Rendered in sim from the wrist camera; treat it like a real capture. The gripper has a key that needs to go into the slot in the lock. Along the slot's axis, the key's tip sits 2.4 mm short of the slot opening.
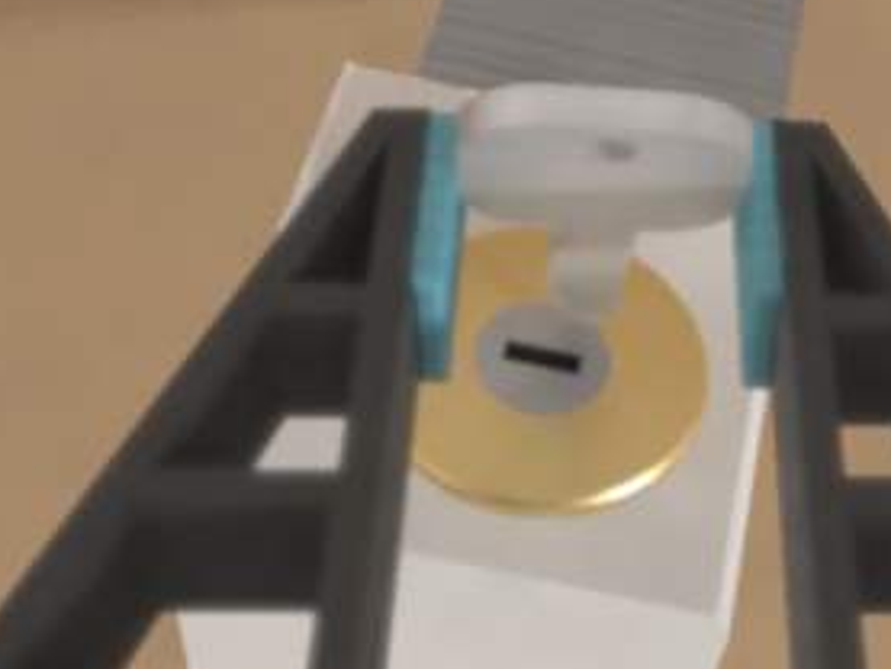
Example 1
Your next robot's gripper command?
Swing the key's back end 20° away from the viewer, pivoting on its tip. Twist it 11° clockwise, as seen from its back end. Shift the key 3 mm to the left and 4 mm toward the viewer. Then slide it straight in.
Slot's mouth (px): (542, 357)
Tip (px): (579, 311)
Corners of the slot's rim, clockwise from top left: (506, 339), (583, 356), (578, 376), (501, 359)
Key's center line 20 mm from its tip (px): (589, 243)
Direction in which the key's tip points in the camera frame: [-0.14, 0.28, 0.95]
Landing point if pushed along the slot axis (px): (576, 325)
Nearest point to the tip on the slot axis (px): (544, 343)
